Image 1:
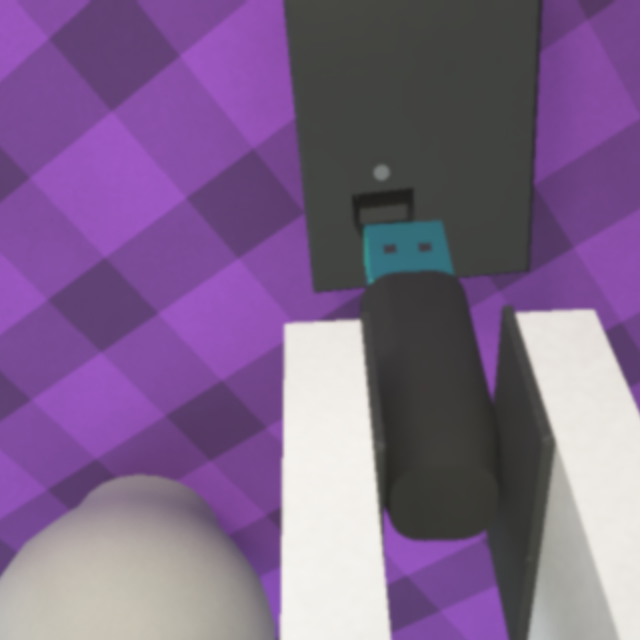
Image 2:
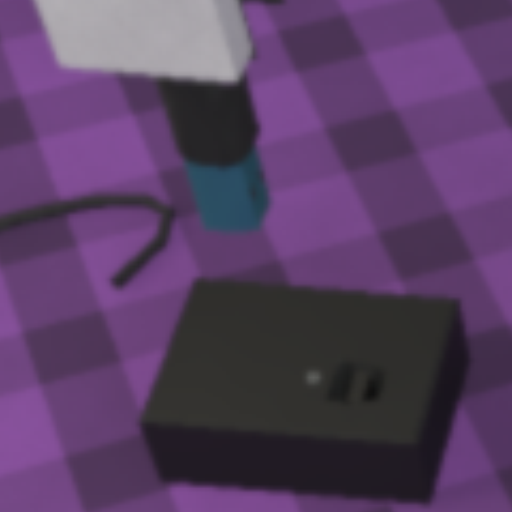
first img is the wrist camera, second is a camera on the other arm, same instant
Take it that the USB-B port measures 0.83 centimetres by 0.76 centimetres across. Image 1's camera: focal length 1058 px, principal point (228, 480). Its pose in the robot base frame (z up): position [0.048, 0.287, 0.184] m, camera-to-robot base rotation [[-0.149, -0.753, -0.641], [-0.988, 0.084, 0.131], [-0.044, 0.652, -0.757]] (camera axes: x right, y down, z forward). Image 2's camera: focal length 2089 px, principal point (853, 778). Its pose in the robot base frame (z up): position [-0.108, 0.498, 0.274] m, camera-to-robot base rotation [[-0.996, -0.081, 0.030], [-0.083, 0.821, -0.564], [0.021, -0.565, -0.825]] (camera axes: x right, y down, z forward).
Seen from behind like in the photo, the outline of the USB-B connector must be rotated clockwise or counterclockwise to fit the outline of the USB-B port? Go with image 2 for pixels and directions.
counterclockwise
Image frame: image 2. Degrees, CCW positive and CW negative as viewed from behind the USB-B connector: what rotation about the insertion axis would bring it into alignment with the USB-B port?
3°
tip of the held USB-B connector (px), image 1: (402, 252)
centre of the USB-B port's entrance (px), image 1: (384, 217)
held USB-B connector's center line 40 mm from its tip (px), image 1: (442, 499)
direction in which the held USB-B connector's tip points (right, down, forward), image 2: [-0.02, 0.56, 0.82]
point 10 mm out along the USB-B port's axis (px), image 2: (345, 332)
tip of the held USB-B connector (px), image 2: (239, 214)
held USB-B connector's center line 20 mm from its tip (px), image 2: (205, 91)
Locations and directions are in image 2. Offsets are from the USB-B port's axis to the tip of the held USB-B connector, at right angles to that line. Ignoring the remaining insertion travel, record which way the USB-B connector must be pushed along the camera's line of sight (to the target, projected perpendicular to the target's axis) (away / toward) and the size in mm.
Toward, 4.8 mm
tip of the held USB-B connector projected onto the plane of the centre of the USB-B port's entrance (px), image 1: (383, 138)
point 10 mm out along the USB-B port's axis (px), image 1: (389, 252)
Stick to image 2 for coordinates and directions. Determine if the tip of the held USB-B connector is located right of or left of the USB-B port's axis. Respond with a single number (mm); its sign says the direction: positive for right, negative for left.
-9.9
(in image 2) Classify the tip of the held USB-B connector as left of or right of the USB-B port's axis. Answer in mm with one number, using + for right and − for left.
-9.9
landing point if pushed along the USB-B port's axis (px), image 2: (284, 374)
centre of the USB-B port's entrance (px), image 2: (357, 382)
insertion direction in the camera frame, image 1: [0.04, -0.65, 0.76]
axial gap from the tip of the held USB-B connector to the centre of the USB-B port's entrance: 30.1 mm
